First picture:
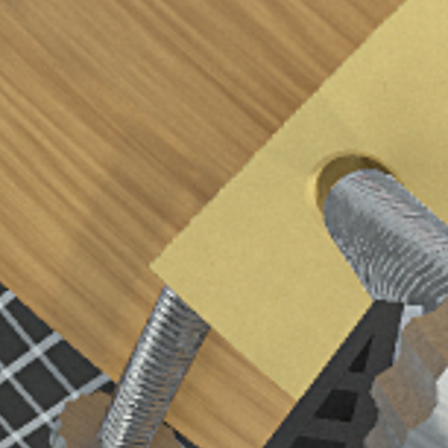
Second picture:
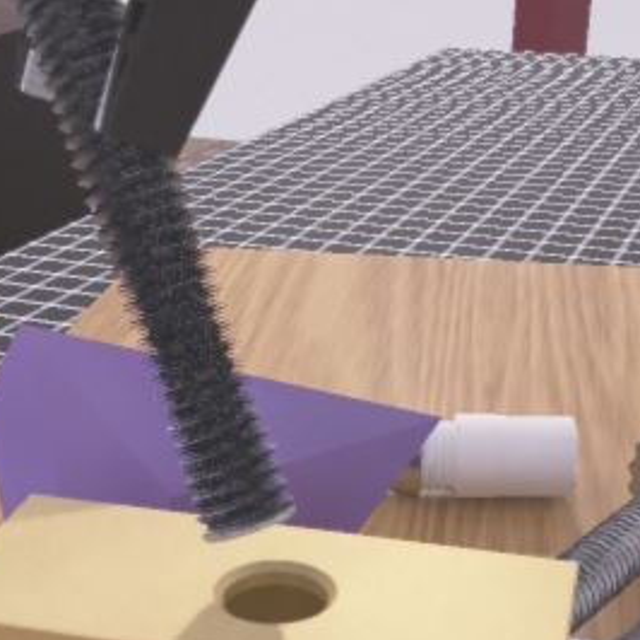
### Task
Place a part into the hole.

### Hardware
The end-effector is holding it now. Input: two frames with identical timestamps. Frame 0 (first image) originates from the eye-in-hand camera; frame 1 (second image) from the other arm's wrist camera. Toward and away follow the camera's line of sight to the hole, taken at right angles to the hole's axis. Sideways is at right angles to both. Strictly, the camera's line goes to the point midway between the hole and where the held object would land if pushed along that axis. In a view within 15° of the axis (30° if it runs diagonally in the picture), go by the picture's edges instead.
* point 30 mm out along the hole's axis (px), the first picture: (313, 267)
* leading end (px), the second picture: (250, 527)
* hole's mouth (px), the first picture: (356, 199)
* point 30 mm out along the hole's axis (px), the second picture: (273, 414)
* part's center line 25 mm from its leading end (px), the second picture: (198, 373)
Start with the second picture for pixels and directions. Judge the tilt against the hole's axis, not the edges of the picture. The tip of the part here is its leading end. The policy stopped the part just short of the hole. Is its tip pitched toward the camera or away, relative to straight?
Its tip is pitched toward the camera.
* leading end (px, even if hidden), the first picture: (365, 211)
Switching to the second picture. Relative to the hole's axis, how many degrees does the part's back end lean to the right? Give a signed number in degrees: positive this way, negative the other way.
-18
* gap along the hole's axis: 9.9 mm
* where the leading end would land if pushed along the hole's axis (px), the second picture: (251, 582)
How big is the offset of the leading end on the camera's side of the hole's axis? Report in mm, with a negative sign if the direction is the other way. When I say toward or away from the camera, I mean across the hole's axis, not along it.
-2.8
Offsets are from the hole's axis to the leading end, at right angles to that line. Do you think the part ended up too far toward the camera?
No
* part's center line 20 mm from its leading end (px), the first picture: (393, 242)
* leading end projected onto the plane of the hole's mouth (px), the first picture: (377, 191)
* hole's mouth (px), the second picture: (275, 590)
